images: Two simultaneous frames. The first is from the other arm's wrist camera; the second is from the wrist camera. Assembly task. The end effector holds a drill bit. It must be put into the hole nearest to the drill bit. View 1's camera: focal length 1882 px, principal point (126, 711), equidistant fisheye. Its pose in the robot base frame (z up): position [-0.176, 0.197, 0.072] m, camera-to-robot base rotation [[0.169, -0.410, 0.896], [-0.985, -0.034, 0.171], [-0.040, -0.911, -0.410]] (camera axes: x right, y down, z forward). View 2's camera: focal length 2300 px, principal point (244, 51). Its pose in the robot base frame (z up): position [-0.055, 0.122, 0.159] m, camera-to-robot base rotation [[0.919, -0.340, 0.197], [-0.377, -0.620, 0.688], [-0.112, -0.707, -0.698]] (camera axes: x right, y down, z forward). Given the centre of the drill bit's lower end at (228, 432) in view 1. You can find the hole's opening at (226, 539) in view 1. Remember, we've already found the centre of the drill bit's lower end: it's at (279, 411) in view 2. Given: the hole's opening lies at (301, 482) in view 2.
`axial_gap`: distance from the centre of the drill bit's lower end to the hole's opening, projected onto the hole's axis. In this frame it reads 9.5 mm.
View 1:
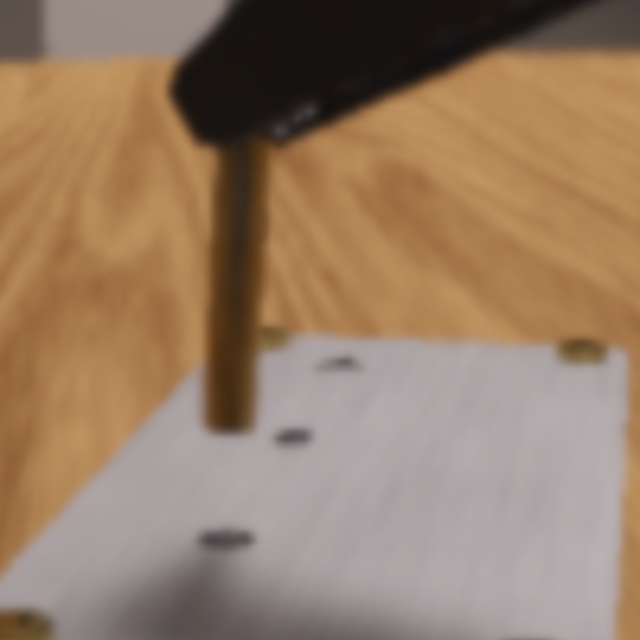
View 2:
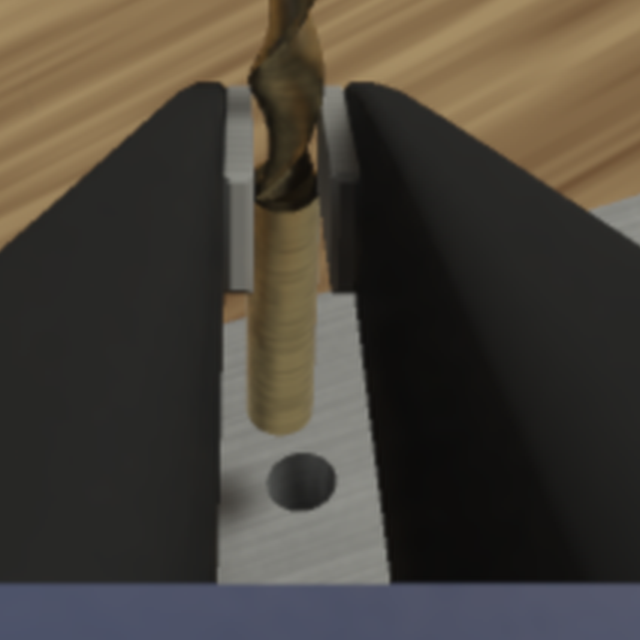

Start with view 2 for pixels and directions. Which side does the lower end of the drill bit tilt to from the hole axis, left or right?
Left

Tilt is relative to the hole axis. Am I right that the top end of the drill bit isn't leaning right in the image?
No

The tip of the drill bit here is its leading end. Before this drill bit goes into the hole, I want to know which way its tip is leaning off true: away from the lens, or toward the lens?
Away from the lens

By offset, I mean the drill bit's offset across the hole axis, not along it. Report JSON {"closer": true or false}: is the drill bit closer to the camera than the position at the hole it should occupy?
{"closer": true}

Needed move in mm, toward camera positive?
-0.7 mm

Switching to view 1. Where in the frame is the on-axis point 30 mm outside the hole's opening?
(217, 181)

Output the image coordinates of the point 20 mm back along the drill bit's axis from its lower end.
(241, 186)

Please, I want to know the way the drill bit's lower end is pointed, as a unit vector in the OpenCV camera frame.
[-0.04, 0.94, 0.33]

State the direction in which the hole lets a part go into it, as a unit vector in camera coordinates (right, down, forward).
[0.04, 0.91, 0.41]

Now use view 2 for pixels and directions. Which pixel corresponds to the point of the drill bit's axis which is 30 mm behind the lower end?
(285, 118)

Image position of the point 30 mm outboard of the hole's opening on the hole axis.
(256, 206)

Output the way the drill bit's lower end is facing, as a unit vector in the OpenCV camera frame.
[0.00, 0.69, 0.72]

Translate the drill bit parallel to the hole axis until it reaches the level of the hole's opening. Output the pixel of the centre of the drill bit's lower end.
(293, 491)

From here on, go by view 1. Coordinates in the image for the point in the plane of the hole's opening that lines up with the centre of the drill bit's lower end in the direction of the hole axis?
(230, 542)
